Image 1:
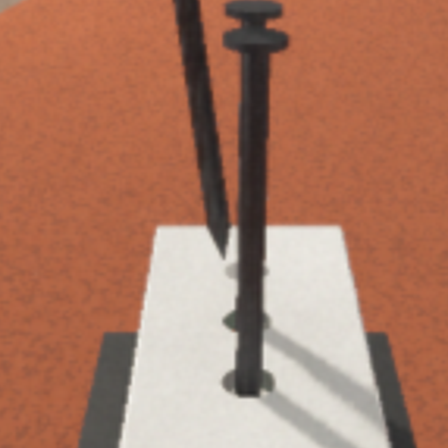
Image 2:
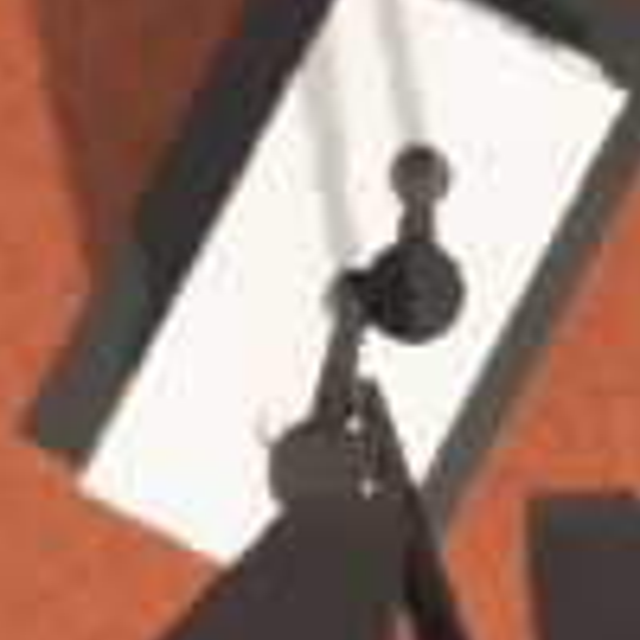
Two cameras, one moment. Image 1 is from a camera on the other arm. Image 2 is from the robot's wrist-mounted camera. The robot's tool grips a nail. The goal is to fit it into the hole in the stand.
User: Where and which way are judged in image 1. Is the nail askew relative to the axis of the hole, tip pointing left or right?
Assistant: right

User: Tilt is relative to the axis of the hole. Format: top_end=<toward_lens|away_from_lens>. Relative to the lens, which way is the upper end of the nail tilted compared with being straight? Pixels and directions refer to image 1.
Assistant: top_end=toward_lens

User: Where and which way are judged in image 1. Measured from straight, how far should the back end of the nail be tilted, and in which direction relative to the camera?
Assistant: 4°, away from the camera

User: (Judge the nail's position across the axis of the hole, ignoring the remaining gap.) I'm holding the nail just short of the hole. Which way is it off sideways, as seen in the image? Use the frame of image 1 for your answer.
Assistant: Left.

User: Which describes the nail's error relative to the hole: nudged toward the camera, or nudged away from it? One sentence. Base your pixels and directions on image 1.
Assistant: It's nudged toward the camera.

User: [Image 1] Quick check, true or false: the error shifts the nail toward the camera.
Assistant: True
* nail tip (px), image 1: (223, 259)
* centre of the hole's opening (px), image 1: (246, 270)
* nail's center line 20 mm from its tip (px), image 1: (201, 107)
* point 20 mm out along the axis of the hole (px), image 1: (249, 127)
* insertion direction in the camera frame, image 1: [-0.04, 0.95, 0.30]
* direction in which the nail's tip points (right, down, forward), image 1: [0.09, 0.92, 0.37]
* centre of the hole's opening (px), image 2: (287, 424)
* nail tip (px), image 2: (359, 375)
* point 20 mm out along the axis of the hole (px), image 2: (259, 521)
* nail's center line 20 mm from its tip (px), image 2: (388, 468)
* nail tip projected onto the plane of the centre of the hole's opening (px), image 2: (363, 352)
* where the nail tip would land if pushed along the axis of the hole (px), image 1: (223, 305)

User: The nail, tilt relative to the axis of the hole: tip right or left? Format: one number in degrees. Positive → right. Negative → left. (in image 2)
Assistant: -8

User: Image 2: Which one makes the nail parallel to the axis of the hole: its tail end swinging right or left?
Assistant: left
